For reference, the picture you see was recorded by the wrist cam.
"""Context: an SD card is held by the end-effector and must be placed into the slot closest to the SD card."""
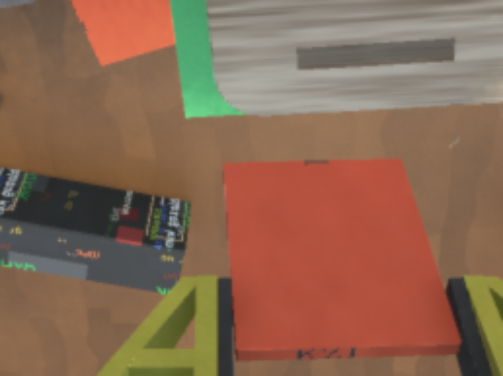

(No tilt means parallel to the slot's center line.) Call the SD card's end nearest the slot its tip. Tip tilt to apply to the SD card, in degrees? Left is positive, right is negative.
-4°
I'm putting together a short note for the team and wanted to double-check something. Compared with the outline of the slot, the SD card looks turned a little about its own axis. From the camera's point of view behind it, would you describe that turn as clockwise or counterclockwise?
Clockwise
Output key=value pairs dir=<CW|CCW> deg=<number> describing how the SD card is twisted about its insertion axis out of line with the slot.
dir=CW deg=5
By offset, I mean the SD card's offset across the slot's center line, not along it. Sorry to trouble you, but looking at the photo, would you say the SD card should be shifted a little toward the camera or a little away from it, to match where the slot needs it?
away
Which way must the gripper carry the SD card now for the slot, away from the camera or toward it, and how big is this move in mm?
Away from the camera, 3.2 mm.
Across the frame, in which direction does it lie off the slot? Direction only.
left
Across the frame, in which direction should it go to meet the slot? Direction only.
right
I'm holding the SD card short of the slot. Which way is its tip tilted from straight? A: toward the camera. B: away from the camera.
A
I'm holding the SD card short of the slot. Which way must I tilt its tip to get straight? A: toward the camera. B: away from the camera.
B
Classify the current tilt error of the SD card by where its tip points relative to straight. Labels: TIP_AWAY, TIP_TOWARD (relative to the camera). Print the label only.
TIP_TOWARD
